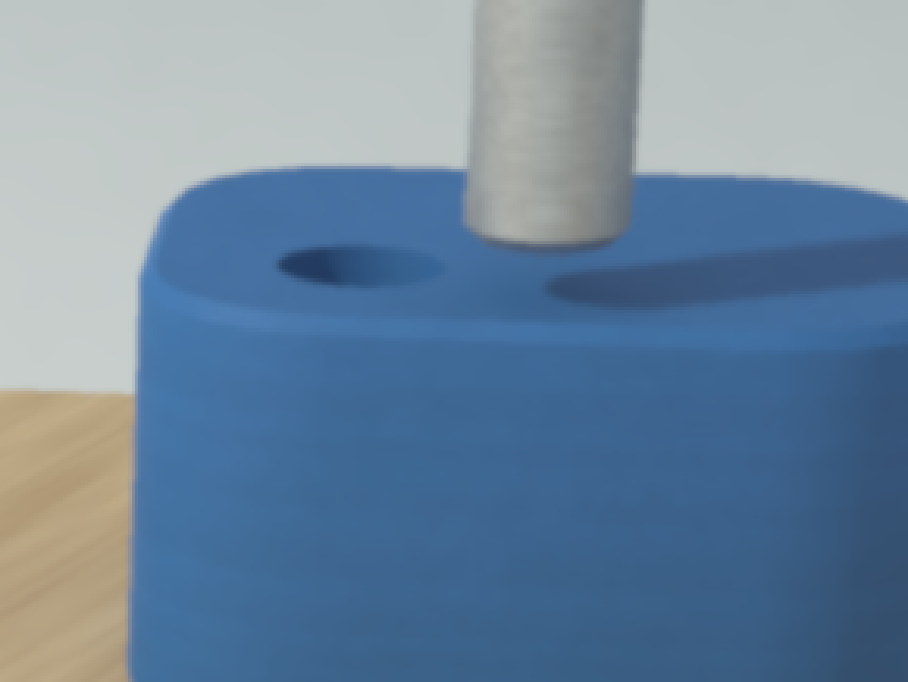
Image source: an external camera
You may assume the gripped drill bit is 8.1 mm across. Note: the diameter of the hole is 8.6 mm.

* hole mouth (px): (361, 266)
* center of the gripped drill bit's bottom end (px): (546, 238)
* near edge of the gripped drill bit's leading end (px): (547, 254)
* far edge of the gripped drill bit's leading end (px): (546, 222)
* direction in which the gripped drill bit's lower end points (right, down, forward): [0.03, 0.92, 0.39]
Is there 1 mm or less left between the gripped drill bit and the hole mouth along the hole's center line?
no
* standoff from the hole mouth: 3.0 mm
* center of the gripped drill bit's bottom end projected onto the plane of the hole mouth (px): (542, 298)
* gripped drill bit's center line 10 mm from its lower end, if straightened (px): (560, 35)
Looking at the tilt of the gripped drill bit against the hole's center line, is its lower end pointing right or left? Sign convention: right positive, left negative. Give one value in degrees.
1
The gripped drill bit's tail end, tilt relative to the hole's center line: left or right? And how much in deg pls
left, 1 deg
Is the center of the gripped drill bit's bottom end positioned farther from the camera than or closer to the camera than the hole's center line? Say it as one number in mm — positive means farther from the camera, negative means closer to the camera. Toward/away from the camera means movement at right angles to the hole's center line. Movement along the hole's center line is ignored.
-5.5
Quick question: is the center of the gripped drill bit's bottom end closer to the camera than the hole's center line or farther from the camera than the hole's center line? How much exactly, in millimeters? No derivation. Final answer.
closer, 5.5 mm
